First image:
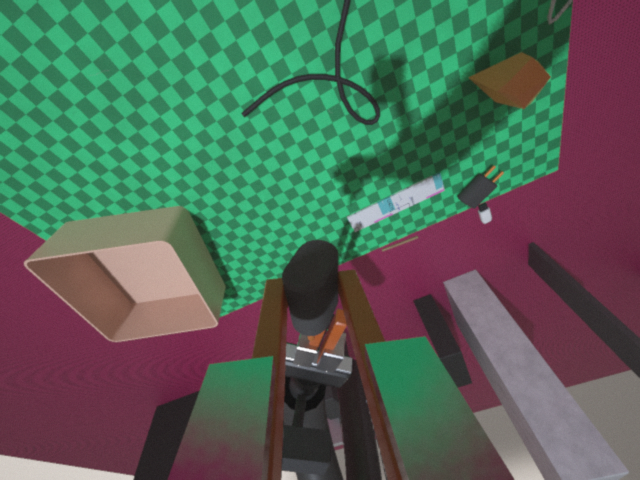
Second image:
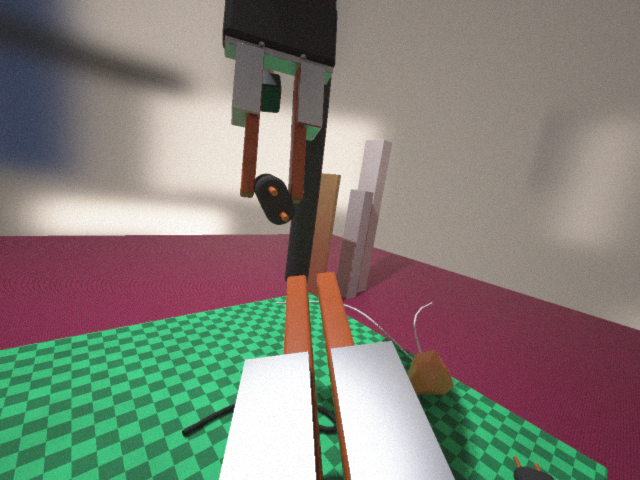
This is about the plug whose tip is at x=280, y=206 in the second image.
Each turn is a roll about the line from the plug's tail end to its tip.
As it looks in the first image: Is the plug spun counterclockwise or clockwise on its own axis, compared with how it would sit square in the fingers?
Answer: clockwise
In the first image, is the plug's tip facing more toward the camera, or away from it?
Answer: away
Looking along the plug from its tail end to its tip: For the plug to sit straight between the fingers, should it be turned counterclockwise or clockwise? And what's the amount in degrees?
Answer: counterclockwise, 30°
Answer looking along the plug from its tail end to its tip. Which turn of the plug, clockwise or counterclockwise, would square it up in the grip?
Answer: counterclockwise
